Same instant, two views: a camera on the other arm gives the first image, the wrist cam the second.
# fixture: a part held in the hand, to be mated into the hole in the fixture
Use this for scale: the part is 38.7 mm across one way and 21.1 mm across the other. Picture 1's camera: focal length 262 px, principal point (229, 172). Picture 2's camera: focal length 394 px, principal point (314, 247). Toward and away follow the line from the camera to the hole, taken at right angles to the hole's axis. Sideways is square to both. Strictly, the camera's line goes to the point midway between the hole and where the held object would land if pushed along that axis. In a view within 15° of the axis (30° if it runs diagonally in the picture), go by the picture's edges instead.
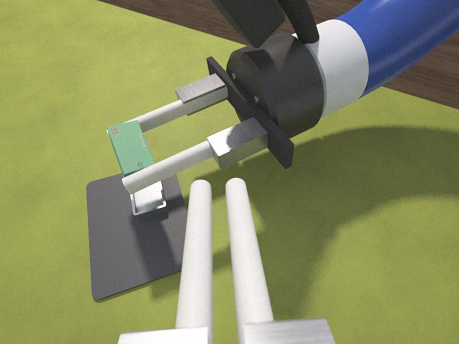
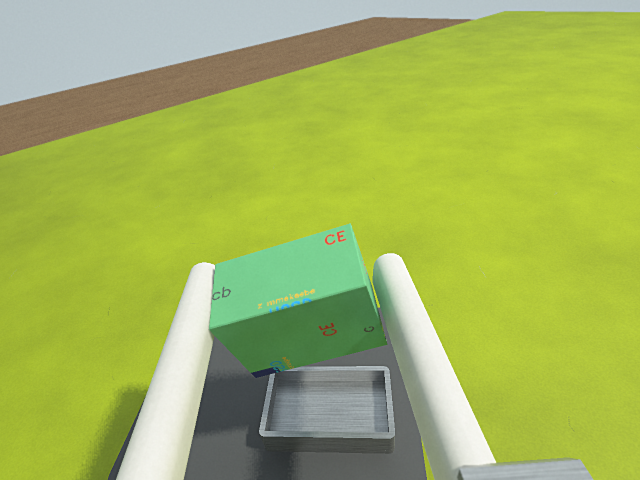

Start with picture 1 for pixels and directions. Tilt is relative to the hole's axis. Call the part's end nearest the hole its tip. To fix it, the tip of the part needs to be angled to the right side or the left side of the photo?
It needs to be angled to the right side.
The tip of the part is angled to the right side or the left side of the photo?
It is angled to the left side.
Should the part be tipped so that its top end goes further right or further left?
left
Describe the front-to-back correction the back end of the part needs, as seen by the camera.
Leaning away from the camera
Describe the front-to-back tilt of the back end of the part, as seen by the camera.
Leaning toward the camera
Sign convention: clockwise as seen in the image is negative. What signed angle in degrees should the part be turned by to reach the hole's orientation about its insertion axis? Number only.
-8
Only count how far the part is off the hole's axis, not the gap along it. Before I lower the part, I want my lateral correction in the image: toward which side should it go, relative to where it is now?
The left.
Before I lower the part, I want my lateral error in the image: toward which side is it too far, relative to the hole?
The right.
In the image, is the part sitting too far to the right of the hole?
Yes
